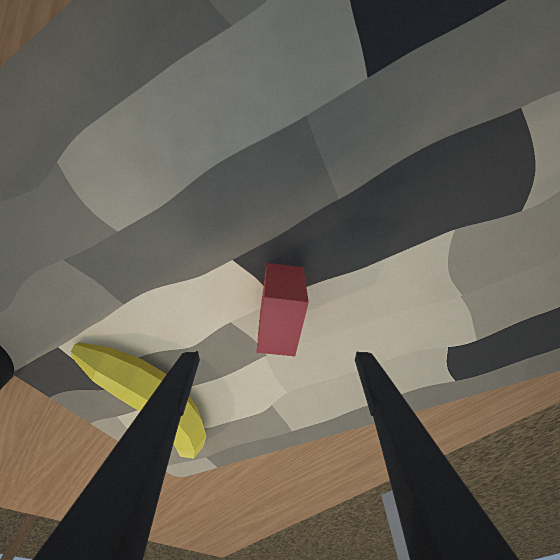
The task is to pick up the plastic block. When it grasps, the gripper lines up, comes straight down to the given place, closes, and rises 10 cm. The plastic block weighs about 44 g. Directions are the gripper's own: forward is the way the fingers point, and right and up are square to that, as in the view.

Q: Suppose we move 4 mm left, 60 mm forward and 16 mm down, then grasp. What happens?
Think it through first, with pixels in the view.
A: Open fingertips: (216, 307) and (327, 307)
Their height above the table: 13 mm
Way in: clear.
The fingers overlap it by 28 mm from their tips.
Width at the pads: 27 mm
Once gripped, the pads press on it about 10° from head-on.
Weight: about 44 g
Center of mass: (280, 308), 5 mm horizontally from the middle of where it's gripped
The pads can hold that.
Answer: It's held firmly, and lifts cleanly.

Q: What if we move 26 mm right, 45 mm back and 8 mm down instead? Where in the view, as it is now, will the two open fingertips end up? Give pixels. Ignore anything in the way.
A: (241, 458) and (445, 458)

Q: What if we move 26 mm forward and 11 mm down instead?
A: (211, 335) and (342, 335)

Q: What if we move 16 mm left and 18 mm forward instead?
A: (178, 330) and (320, 331)

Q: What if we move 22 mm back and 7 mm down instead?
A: (189, 404) and (364, 404)

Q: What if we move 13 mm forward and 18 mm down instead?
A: (209, 359) and (346, 359)

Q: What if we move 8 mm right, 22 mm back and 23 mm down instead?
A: (212, 424) and (376, 424)

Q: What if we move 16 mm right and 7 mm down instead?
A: (231, 364) and (383, 364)
